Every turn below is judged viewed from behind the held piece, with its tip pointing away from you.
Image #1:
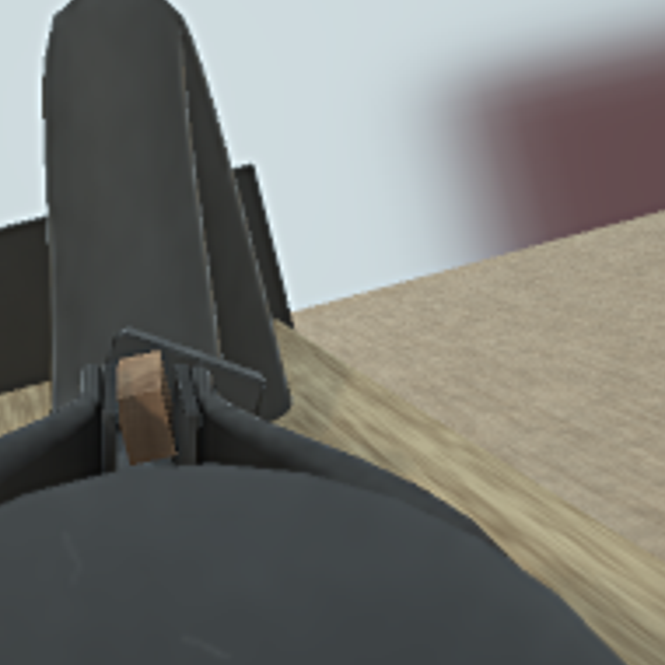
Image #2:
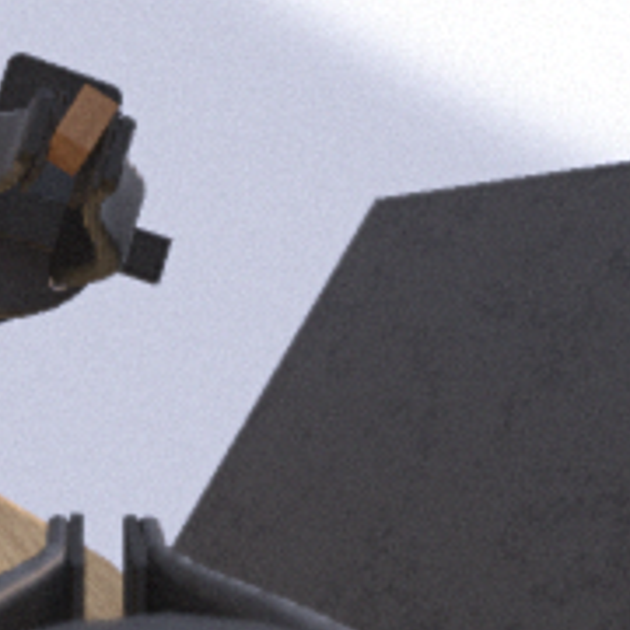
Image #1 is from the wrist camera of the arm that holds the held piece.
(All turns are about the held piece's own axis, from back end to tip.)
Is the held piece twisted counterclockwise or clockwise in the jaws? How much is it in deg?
15 deg counterclockwise
